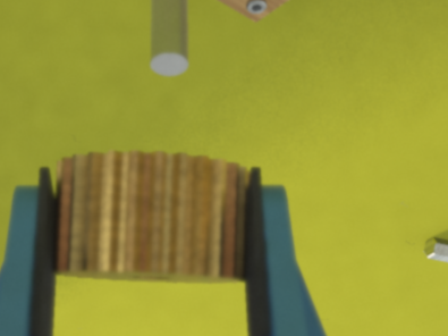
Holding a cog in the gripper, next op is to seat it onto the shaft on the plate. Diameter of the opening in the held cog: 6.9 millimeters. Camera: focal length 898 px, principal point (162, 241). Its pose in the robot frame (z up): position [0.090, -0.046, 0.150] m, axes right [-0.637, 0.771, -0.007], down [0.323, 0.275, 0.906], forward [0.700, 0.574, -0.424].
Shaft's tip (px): (169, 64)
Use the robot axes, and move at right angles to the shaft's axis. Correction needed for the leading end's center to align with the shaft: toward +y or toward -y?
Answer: +y
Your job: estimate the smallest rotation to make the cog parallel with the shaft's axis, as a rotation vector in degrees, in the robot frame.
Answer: [11, -17, 0]
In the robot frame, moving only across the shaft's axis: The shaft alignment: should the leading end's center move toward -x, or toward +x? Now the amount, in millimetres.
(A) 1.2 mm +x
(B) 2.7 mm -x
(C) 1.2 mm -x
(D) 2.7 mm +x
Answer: A
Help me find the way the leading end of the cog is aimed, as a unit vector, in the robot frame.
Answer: [-0.28, -0.19, -0.94]
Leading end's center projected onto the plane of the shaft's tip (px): (154, 51)
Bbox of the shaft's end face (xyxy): [150, 53, 188, 75]
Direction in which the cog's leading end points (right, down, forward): [0.04, -1.00, 0.09]
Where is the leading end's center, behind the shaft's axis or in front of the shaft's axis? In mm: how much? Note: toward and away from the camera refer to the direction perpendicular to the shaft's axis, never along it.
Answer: In front, 3.6 mm
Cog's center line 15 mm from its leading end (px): (148, 266)
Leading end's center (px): (153, 169)
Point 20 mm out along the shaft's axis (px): (168, 168)
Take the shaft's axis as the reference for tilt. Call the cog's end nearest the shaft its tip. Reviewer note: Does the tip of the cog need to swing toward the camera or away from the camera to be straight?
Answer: The tip needs to swing 20° away from the camera.
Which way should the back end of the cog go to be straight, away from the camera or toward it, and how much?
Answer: Toward the camera, 20 degrees.
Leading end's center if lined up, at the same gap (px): (168, 180)
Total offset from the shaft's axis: 4.3 mm
